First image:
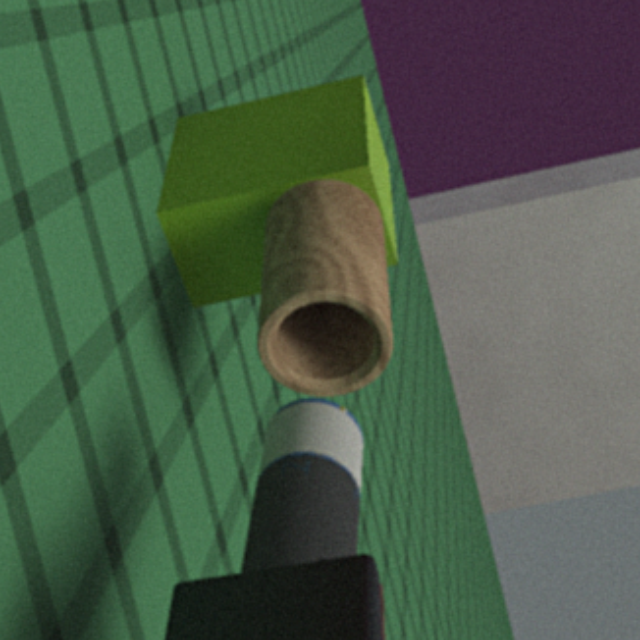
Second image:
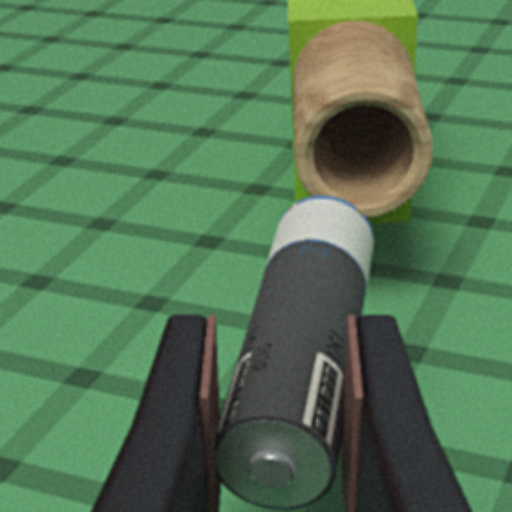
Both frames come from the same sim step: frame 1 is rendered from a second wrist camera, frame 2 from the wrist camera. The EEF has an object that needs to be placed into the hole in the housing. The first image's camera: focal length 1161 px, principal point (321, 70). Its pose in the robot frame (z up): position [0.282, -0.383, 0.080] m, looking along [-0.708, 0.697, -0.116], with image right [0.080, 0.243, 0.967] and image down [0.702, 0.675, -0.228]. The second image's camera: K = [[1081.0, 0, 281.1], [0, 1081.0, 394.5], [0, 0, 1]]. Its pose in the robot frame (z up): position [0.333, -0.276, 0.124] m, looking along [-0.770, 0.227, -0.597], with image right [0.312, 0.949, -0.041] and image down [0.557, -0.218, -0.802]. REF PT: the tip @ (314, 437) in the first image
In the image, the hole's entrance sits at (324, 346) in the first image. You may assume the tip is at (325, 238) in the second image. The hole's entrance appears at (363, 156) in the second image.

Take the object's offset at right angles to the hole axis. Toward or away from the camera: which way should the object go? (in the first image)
Away from the camera
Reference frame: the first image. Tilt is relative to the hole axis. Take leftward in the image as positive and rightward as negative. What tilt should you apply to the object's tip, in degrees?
4°
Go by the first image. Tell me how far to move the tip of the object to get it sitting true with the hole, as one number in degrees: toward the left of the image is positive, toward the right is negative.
4°
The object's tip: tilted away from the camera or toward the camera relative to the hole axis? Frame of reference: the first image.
away
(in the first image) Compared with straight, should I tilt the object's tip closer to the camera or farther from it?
Closer to the camera.
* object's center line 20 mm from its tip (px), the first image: (303, 534)
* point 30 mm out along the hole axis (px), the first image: (325, 482)
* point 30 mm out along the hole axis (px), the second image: (376, 242)
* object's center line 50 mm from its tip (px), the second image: (272, 465)
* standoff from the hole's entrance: 28.5 mm
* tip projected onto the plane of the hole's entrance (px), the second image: (319, 156)
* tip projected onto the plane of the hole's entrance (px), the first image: (315, 312)
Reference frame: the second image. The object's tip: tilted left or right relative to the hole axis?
right
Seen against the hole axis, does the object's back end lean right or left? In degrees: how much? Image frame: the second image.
left, 9°
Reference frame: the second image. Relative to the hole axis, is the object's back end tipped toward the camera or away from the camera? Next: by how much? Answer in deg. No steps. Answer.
away, 1°
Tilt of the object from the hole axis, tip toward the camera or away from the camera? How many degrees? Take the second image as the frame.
toward, 1°
